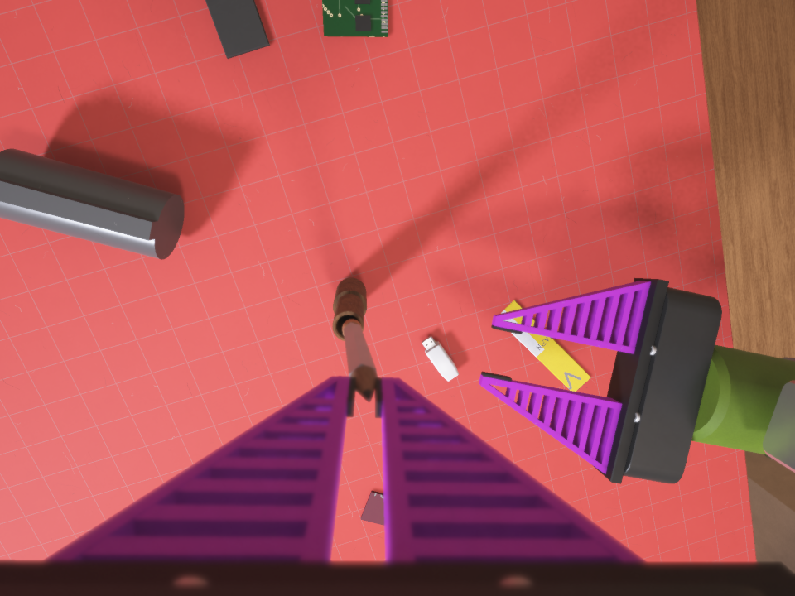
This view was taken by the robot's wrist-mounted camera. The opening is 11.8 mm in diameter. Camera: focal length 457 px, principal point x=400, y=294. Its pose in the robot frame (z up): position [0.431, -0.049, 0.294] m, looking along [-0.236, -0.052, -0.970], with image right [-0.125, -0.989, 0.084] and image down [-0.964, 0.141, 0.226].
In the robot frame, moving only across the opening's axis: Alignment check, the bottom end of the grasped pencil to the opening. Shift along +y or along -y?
+y
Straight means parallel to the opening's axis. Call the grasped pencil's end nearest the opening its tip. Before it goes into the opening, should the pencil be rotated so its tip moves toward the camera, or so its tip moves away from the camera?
It should be rotated so its tip moves toward the camera.
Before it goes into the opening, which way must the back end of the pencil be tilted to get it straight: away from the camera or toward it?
The back end must be tilted 8° away from the camera.
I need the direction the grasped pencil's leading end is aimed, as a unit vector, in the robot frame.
[-0.13, 0.08, -0.99]
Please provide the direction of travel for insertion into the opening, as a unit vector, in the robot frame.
[0.00, 0.00, -1.00]
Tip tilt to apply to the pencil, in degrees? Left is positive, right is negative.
-3°
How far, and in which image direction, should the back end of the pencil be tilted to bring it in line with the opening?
3° to the left
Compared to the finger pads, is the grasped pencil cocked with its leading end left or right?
Left
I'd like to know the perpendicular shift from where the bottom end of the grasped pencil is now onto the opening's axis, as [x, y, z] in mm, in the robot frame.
[0.5, 1.8, 0.0]
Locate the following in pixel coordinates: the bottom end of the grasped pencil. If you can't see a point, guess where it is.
x=351, y=328
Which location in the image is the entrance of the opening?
x=348, y=326
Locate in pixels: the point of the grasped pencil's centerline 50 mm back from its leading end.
x=356, y=348
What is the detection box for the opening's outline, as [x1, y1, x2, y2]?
[336, 315, 360, 337]
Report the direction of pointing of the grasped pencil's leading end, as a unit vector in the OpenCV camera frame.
[-0.14, -0.08, 0.99]
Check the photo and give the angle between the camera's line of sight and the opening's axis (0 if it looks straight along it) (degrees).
17 deg
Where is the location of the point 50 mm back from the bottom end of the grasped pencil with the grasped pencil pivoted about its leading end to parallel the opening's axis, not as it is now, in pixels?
x=349, y=366
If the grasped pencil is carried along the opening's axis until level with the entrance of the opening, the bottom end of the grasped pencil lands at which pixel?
x=351, y=326
